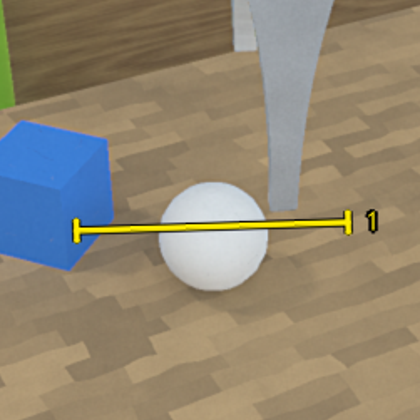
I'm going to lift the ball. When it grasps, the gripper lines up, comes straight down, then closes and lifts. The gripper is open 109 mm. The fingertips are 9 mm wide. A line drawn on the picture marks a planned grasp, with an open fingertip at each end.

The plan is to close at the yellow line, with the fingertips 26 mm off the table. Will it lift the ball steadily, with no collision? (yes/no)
yes
